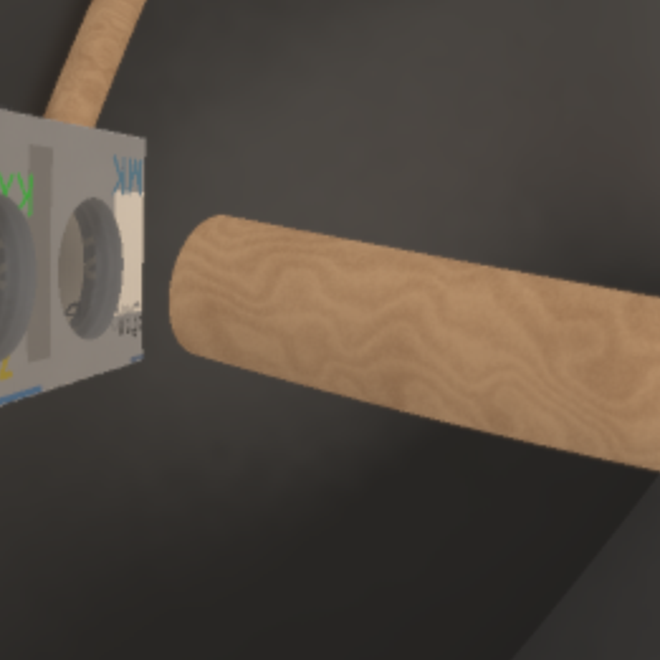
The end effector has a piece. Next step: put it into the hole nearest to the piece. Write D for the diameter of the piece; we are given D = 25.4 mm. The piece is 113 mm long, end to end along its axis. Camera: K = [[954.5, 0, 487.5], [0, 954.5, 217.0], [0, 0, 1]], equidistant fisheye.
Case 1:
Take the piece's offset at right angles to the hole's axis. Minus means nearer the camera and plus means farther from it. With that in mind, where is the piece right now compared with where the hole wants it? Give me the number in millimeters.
-3 mm
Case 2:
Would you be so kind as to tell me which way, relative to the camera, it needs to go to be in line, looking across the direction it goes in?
Away from the camera
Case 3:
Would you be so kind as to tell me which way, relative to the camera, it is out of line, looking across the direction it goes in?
Toward the camera
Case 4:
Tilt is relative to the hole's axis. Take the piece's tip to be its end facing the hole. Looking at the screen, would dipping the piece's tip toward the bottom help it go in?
Yes
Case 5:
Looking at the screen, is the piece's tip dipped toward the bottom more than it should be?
No
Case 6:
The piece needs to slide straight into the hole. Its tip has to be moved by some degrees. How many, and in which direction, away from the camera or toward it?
14 degrees, toward the camera.
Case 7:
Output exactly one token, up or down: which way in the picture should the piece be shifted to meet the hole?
up
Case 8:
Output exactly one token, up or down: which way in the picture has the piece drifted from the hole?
down
